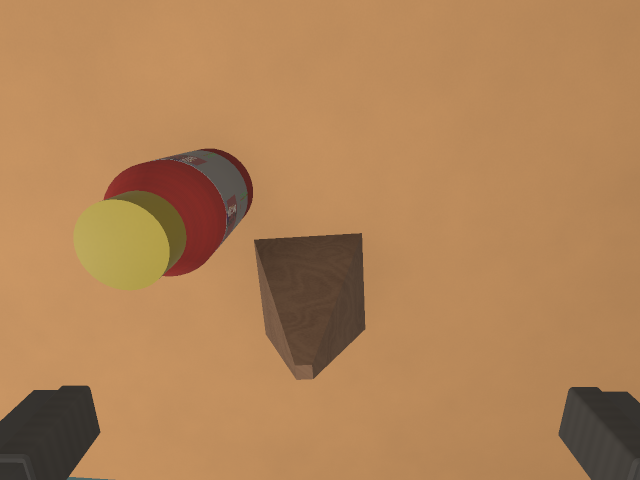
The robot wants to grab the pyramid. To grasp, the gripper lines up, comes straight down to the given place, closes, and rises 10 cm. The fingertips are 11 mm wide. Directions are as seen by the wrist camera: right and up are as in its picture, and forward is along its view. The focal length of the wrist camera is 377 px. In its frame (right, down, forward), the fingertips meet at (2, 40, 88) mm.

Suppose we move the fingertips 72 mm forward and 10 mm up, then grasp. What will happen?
It's held firmly, and lifts cleanly.

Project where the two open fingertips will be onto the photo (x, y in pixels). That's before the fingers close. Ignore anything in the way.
(196, 311) and (452, 311)

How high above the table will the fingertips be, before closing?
53 mm

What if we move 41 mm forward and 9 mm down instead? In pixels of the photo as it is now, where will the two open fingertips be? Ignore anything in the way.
(167, 382) and (484, 383)
